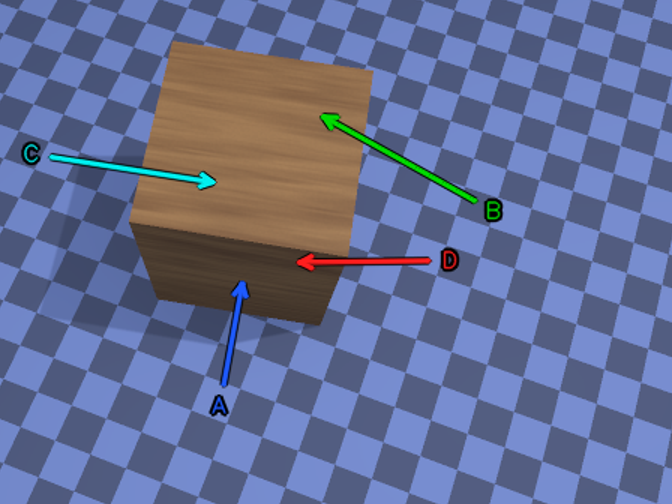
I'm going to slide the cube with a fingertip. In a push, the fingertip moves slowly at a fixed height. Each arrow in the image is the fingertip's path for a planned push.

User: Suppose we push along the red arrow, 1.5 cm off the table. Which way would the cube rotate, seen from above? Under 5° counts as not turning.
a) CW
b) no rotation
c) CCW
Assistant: a
